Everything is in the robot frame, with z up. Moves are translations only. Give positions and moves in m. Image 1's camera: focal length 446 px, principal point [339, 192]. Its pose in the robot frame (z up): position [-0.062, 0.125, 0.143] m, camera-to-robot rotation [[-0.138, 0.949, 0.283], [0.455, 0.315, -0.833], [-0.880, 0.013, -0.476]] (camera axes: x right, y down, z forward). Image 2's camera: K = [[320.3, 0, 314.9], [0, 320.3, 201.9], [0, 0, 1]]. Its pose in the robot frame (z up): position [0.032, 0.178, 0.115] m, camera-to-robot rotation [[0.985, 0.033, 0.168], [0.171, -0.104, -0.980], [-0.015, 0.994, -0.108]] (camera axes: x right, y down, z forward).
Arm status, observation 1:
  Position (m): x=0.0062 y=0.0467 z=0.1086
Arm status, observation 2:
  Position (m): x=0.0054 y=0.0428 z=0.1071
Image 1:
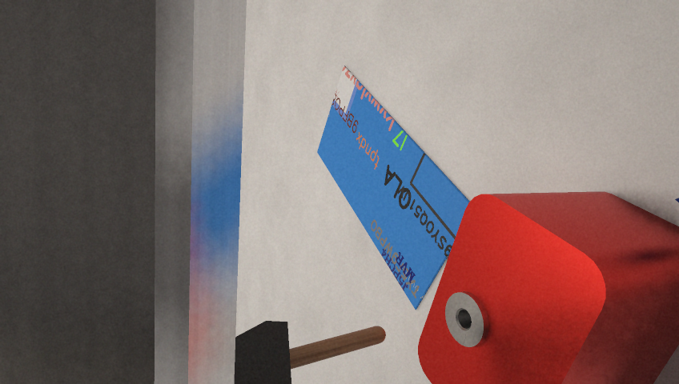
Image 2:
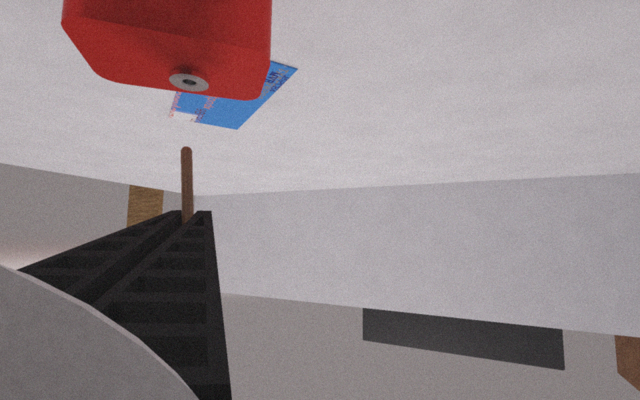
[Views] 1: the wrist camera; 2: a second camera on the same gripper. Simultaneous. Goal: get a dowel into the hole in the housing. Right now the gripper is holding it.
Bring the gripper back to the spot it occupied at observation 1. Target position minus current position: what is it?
x=0.0008 y=0.0039 z=0.0015
